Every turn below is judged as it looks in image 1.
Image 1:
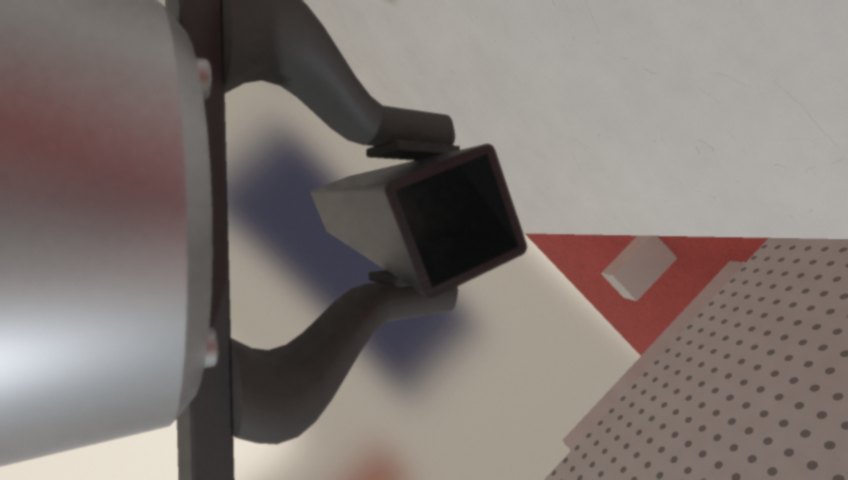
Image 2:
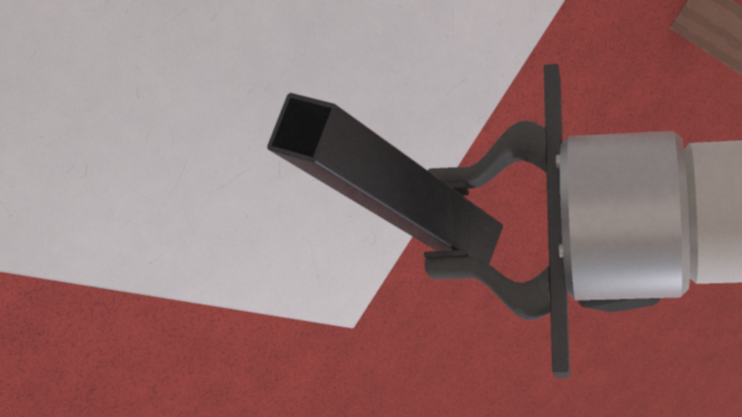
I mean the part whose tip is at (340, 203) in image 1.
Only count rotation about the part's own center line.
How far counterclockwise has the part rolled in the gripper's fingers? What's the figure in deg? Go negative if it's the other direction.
21.3
